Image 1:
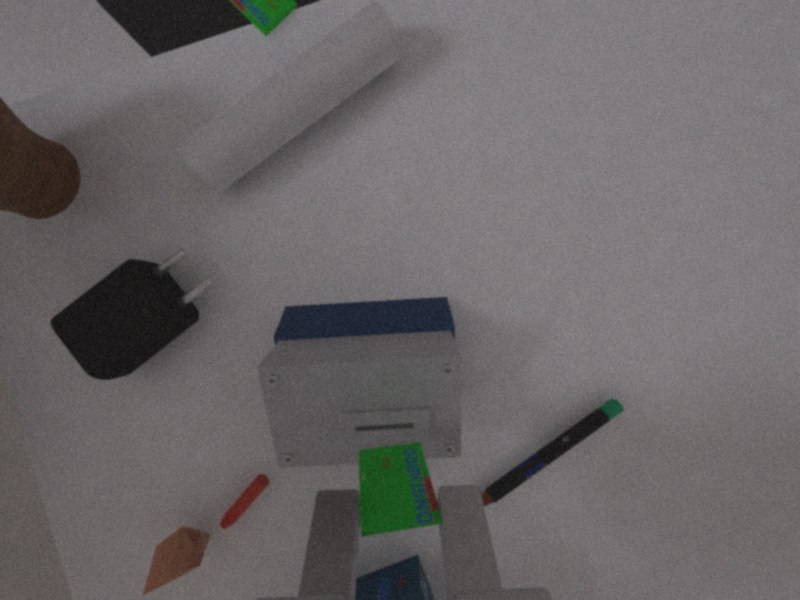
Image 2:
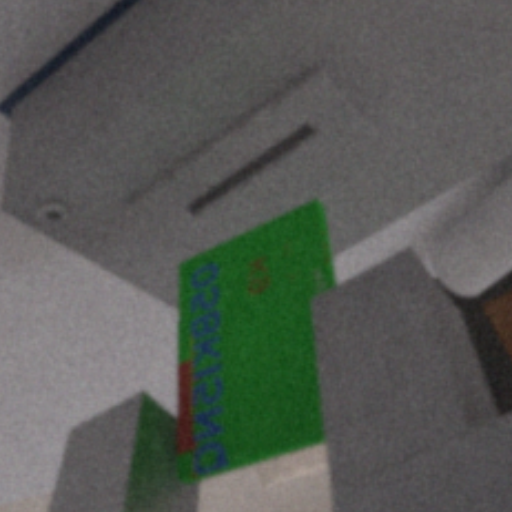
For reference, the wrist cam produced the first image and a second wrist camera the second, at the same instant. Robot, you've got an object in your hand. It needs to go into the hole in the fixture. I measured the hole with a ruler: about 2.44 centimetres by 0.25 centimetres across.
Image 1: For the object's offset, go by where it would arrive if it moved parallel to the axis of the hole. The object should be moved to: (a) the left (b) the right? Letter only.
a
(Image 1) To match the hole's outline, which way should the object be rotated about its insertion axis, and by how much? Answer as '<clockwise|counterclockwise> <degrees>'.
counterclockwise 2
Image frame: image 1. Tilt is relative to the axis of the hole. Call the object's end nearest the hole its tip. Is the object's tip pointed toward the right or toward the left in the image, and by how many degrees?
Toward the left, 7°
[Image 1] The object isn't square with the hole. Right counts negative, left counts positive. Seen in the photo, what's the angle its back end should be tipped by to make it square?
7°
